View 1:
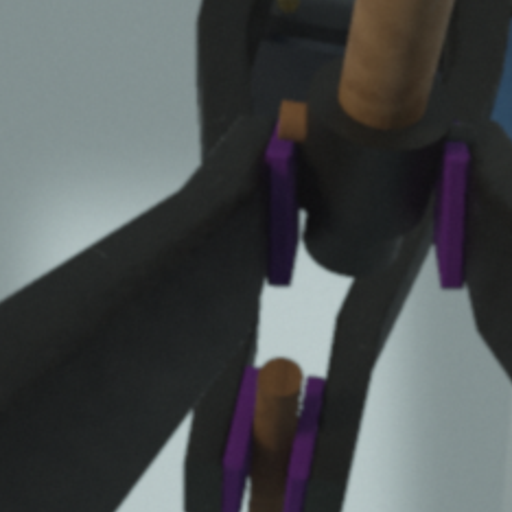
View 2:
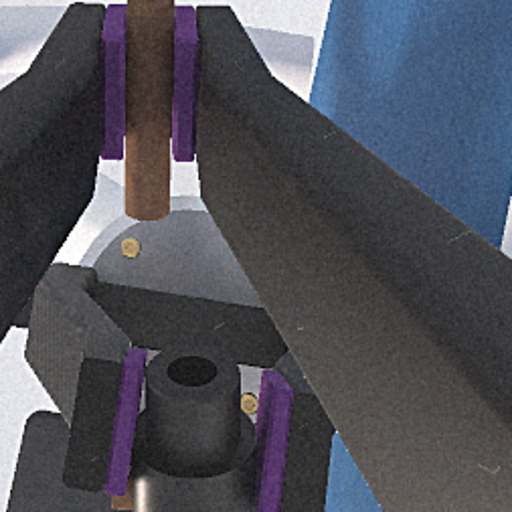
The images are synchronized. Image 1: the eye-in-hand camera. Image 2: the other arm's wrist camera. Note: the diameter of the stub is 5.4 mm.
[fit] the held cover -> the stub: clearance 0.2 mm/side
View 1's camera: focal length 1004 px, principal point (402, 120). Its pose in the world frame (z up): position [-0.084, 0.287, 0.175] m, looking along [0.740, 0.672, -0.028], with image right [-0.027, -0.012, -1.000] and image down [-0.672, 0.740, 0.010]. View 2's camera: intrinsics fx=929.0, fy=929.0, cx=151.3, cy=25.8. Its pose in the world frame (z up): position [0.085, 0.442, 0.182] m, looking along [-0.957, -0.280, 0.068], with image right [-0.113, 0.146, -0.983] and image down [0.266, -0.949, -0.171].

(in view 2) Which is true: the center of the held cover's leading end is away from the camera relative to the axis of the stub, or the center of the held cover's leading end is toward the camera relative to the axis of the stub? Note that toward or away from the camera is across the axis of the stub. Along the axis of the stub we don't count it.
toward
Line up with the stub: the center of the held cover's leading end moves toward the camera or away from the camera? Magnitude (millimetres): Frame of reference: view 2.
8.2 mm away
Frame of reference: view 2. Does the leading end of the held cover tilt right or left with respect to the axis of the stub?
left
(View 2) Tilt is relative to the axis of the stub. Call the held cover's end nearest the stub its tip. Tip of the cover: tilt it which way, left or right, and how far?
2° to the right
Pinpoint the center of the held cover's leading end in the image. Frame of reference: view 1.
(350, 241)
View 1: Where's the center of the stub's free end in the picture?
(280, 376)
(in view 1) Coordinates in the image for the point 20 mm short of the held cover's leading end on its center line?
(379, 111)
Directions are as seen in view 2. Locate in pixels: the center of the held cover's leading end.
(192, 370)
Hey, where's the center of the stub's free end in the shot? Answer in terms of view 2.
(147, 210)
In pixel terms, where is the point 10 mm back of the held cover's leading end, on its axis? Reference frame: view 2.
(193, 444)
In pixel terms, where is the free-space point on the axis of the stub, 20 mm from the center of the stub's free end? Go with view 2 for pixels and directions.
(144, 355)
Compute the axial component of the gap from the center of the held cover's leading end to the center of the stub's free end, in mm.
16.2
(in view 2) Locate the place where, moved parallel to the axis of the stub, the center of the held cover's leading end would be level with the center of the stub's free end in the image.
(196, 245)
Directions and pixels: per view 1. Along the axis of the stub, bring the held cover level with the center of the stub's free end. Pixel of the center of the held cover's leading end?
(336, 326)
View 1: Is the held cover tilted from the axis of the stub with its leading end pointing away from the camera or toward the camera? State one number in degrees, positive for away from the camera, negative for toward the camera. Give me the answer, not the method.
-1
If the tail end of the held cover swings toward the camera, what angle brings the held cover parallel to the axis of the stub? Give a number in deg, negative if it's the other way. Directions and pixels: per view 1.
+1
